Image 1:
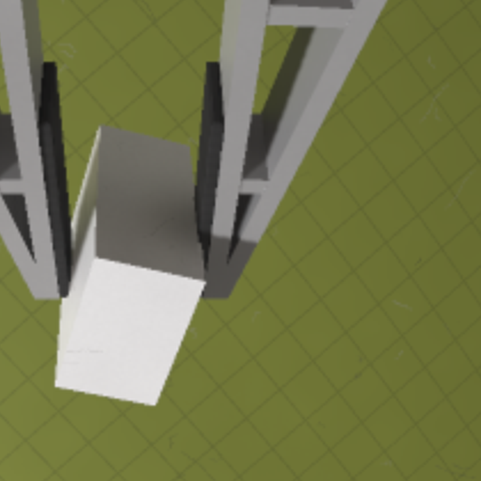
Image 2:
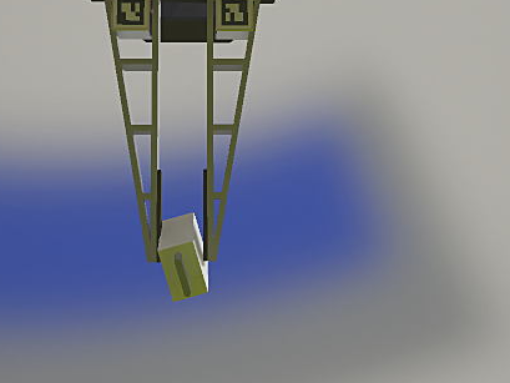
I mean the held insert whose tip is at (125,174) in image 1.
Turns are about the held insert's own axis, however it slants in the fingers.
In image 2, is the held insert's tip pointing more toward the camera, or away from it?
Toward

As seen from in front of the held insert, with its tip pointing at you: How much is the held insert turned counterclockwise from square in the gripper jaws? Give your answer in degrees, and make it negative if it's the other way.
15
